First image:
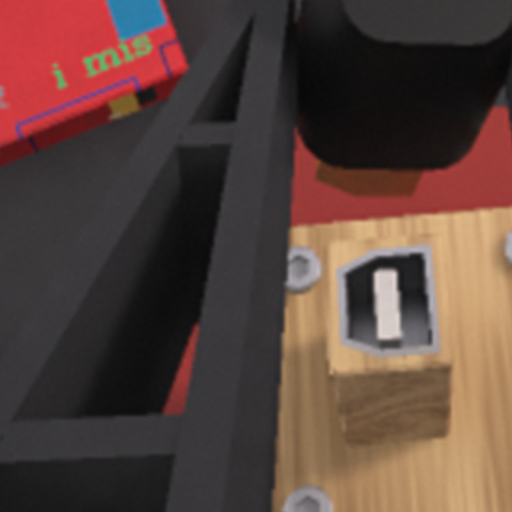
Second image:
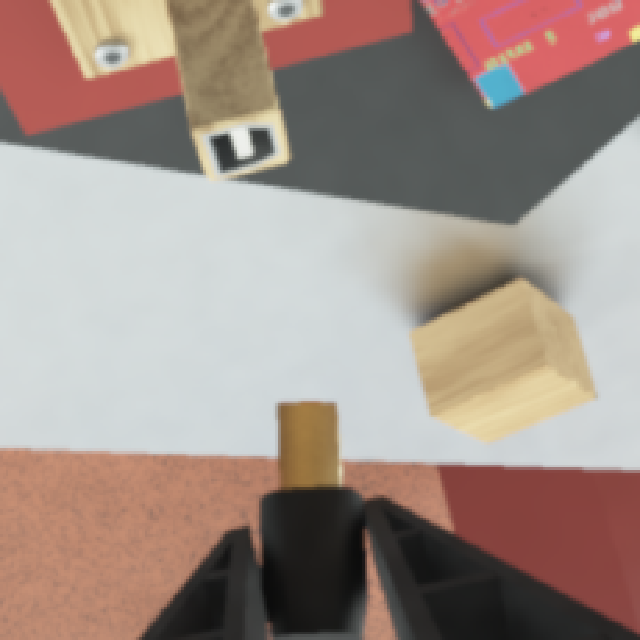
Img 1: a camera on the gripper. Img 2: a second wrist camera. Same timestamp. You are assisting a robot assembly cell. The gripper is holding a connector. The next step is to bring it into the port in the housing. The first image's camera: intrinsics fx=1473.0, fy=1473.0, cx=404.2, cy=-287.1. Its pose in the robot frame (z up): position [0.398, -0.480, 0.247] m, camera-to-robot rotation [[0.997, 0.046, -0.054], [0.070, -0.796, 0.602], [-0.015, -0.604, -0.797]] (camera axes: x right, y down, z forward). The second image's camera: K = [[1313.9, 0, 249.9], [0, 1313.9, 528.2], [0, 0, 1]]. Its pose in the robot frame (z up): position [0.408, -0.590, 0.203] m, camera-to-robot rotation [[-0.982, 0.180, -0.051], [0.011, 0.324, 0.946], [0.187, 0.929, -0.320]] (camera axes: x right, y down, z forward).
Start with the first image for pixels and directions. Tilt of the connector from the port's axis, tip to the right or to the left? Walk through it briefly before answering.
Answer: Tip at (361,145)
20 mm back along its center line: (402,28)
If it were straight, that would be at (350,31)
The difference has a component of 52.2 px to the right
At about 15.35 px/mm, that's 52.2 / 15.35 = 3.4 mm
Its tail end leans asin(3.4 / 20) = 10° that way, so its tip points to the left
Answer: Left
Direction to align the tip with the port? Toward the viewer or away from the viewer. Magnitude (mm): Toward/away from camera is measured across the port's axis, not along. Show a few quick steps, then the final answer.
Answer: The first image: tip at (361,145), port at (387,301)
The second image: tip at (309,412), port at (243,147)
Let g be the gap along the axis, d the offset away from the first image's camera, and s the offset to the right in the first image
s ≈ -0.9 mm
In the first image it looks 11.2 mm out along the axis: 0.27 g + 0.96 d + 0.01 s = 11.2
In the second image it looks 32.9 mm out along the axis: 0.82 g + 0.57 d + 0.04 s = 32.9
Solving: g = 39.8 mm, d = 0.5 mm
Answer: Toward, 0.5 mm
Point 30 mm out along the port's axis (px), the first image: (377,195)
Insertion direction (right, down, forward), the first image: [0.02, 0.60, 0.80]
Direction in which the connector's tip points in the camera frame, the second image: [-0.02, -0.95, 0.30]
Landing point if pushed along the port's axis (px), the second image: (250,149)
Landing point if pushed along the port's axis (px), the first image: (377,295)
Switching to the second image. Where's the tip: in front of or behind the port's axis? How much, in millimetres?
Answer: Behind, 0.6 mm
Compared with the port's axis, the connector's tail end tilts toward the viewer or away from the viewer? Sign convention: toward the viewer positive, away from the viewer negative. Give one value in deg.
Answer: 0
